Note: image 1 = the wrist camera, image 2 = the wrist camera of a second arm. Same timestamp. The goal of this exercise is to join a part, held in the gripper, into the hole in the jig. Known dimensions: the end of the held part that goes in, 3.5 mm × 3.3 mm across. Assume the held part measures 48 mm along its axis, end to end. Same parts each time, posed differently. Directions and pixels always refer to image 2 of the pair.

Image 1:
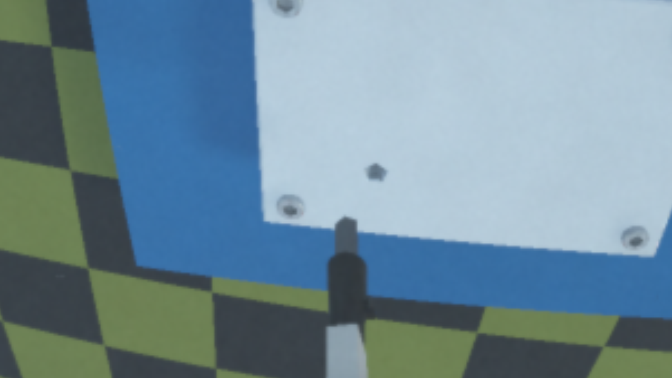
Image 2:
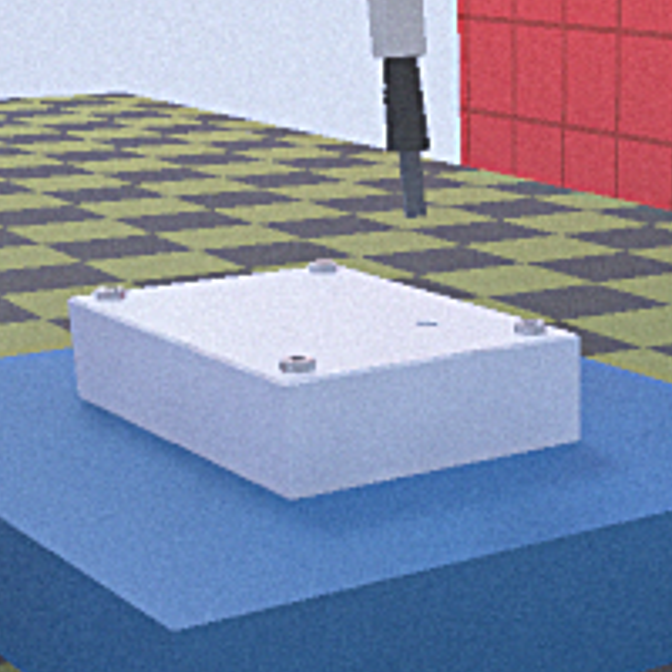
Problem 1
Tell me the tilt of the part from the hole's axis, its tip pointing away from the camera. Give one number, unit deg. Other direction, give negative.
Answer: -6
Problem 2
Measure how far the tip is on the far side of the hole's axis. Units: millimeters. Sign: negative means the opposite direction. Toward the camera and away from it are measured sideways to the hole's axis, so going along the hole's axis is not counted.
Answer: -4
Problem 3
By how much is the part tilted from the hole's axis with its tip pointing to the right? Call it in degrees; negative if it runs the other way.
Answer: 4

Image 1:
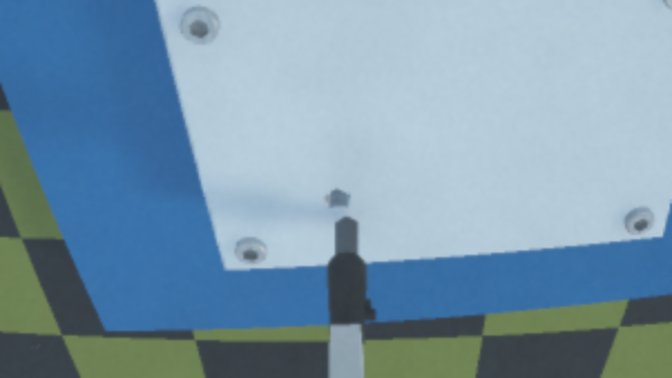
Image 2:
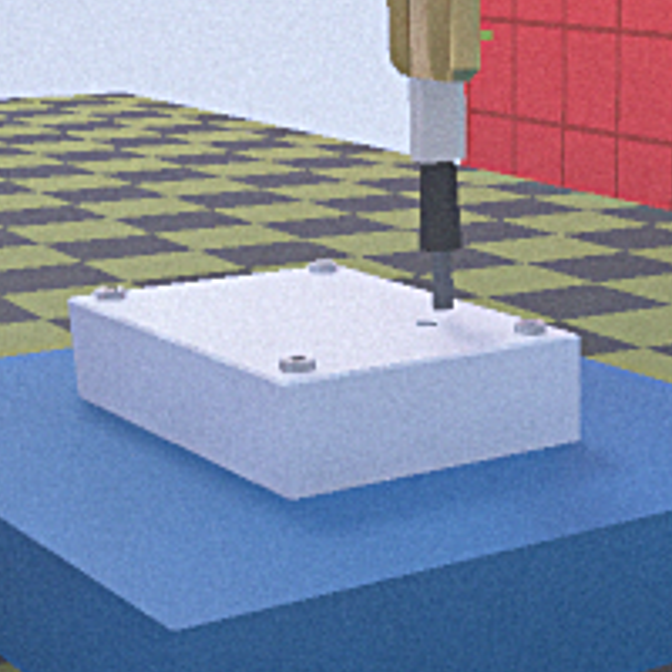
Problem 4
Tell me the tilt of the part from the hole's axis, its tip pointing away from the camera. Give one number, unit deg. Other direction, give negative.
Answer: 0
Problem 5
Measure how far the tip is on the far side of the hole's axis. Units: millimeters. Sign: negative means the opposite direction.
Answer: 3
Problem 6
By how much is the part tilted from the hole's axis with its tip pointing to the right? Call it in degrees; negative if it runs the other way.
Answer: 0
